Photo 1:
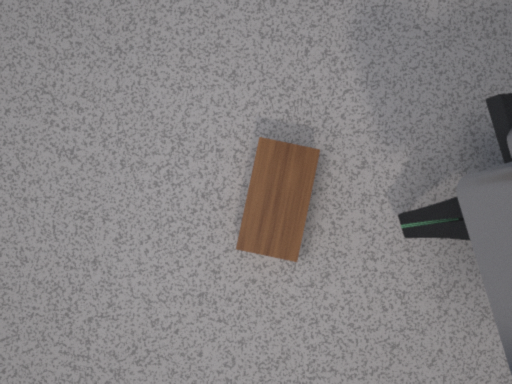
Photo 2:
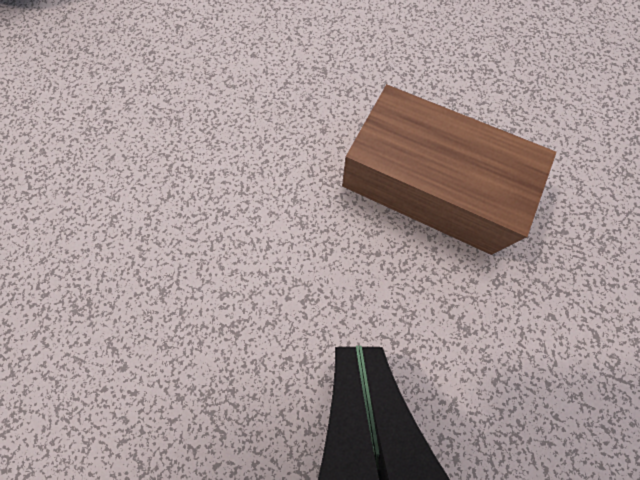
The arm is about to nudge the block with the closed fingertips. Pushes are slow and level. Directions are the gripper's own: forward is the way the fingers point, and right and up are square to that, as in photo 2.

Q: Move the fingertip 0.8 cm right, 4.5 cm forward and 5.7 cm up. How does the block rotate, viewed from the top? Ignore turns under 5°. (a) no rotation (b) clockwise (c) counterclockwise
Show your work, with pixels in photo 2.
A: The push goes from (358, 351) to (372, 138).
In photo 2, it goes mostly up.
The center of mass is at (439, 170). Projected to the push's height, it's at (444, 163).
The push's line passes left of the center of mass.
Pushing up, left of the center of mass, turns it clockwise.
Answer: b
